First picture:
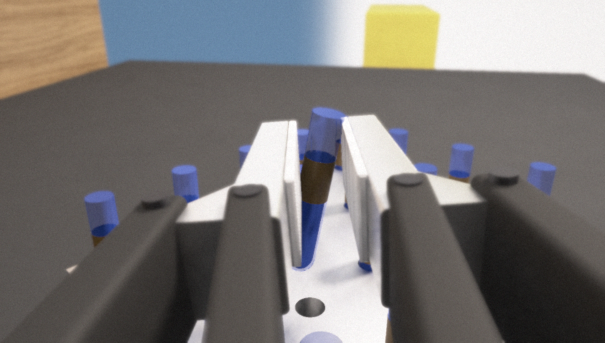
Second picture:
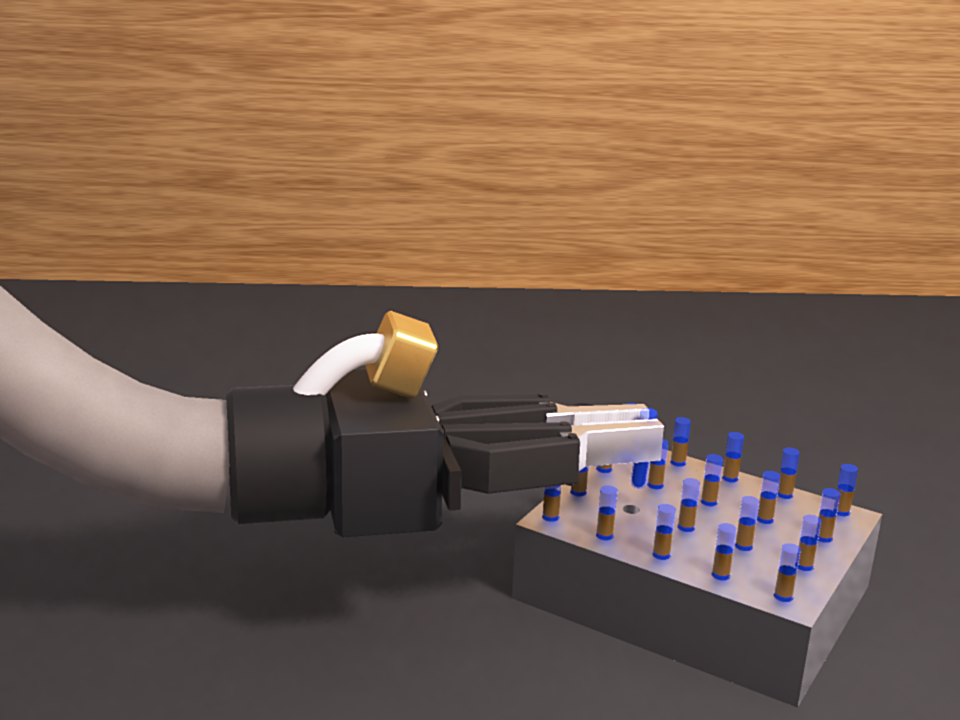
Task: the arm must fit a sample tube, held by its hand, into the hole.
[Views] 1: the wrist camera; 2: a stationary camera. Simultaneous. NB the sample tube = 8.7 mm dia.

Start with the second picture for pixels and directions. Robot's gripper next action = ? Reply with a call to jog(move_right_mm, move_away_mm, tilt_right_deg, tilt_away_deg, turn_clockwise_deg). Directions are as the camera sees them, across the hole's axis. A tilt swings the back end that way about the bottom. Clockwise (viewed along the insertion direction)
jog(-2.3, -4.7, -2, 9, 0)
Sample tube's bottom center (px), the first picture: (298, 268)
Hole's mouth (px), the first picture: (310, 307)
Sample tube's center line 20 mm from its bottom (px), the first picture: (309, 210)
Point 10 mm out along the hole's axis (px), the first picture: (310, 279)
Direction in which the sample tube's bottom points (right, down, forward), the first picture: [-0.17, 0.90, 0.40]
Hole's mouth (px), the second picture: (631, 509)
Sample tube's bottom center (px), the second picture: (637, 487)
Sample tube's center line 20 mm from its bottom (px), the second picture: (642, 457)
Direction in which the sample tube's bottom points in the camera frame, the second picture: [-0.05, 0.83, 0.55]
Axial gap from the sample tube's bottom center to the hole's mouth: 11.2 mm
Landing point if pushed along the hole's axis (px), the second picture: (635, 505)
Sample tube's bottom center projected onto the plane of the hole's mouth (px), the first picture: (298, 299)
